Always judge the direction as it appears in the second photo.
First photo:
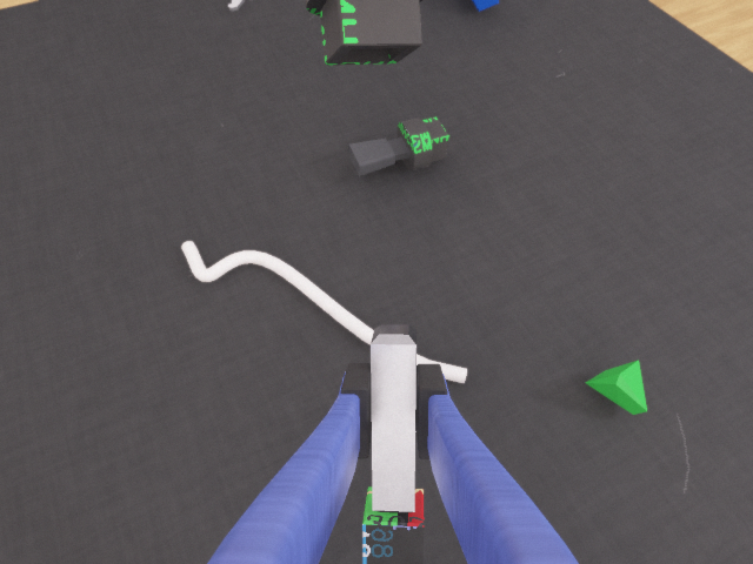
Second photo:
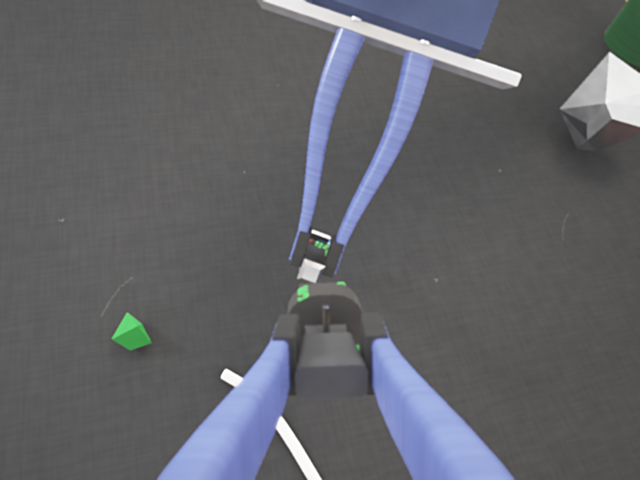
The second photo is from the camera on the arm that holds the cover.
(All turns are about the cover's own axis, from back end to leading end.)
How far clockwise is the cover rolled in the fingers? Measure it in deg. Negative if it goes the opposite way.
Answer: 0
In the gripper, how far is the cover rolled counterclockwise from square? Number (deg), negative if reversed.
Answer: 0
